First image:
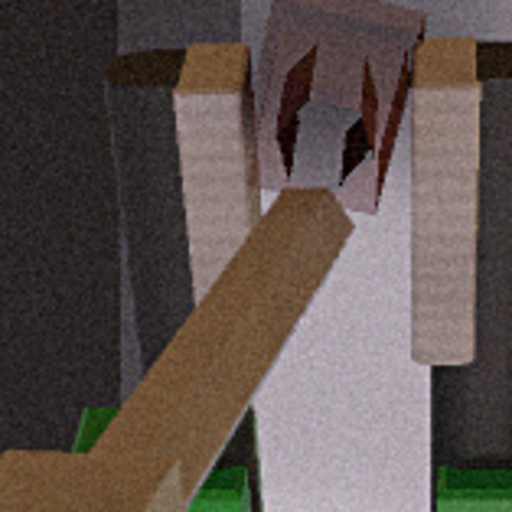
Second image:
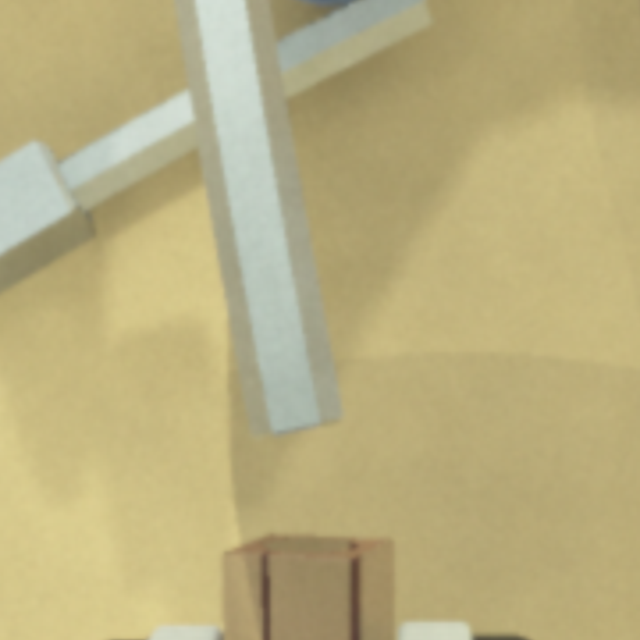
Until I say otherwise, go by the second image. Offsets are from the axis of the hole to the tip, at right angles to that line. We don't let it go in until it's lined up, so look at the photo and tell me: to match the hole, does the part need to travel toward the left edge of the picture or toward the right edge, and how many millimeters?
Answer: Toward the right edge, 1.1 mm
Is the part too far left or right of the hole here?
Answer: left
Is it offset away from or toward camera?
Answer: Toward
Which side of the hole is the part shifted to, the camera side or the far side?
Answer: The camera side, 3.1 mm.
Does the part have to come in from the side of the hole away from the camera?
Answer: No
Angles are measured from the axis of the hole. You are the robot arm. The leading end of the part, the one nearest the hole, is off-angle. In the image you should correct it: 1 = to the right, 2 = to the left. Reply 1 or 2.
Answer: 2
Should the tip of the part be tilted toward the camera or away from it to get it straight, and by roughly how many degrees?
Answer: Away from the camera, 4°
